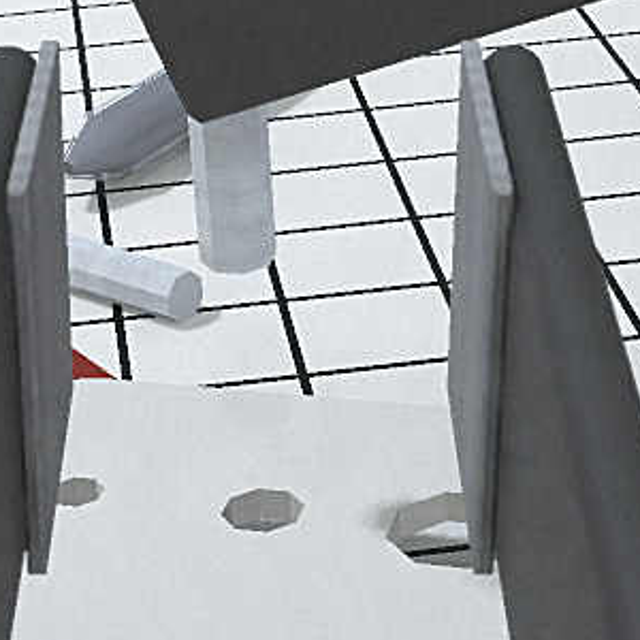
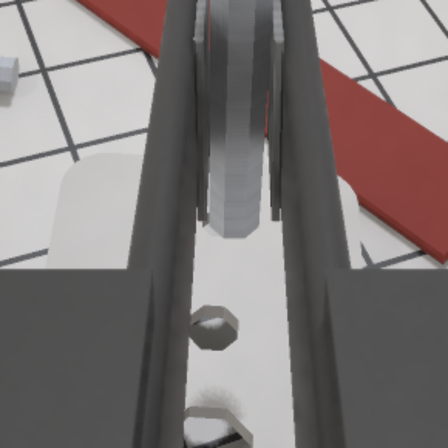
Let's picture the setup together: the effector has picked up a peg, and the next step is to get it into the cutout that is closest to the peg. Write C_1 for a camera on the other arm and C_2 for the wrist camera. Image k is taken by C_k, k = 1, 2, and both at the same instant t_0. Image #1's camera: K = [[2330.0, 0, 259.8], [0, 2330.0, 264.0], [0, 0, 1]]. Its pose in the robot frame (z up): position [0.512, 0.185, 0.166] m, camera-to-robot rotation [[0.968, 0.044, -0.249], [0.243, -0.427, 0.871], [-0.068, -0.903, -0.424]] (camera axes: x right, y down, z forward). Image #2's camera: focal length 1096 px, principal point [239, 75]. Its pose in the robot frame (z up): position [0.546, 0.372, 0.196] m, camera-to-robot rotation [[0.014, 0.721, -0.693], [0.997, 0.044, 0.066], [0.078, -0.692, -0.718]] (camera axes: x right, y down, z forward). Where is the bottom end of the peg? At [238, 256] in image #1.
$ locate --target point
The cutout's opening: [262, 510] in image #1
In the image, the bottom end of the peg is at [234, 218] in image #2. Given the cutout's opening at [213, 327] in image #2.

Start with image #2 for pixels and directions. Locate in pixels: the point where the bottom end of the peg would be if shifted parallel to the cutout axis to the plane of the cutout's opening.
[220, 323]

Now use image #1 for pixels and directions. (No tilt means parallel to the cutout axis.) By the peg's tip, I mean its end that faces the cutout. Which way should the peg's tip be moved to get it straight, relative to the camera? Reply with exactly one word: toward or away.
toward

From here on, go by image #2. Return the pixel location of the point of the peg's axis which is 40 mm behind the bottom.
[241, 13]

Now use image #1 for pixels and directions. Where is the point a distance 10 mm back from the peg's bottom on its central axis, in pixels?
[231, 164]

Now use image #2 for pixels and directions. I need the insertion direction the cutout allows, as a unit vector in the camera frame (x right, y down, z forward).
[-0.08, 0.69, 0.72]

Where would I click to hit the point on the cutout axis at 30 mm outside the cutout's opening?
[226, 214]

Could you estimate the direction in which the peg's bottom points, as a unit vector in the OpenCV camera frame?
[-0.02, 0.68, 0.73]

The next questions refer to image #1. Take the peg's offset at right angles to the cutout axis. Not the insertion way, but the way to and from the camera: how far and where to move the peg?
1 mm closer to the camera

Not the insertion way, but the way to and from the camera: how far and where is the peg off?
1 mm too far from the camera

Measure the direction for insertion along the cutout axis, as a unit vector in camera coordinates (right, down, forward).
[0.07, 0.90, 0.42]

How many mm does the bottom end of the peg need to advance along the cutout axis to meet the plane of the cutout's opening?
28 mm

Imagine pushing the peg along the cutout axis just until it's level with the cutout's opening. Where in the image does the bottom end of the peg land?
[257, 503]

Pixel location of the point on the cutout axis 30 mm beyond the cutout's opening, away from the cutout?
[241, 243]
